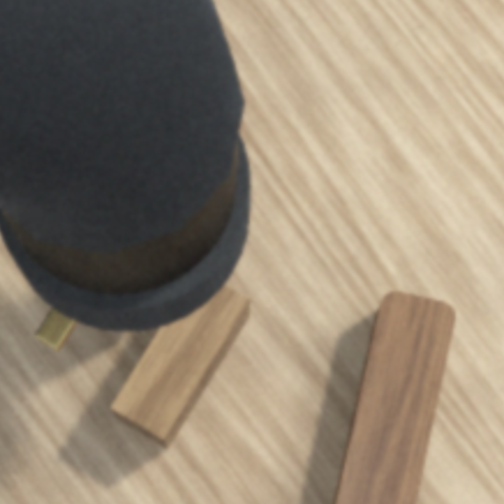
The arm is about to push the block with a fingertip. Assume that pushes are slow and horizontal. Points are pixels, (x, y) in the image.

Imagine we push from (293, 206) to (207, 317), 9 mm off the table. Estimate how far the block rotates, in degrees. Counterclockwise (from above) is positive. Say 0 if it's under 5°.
0
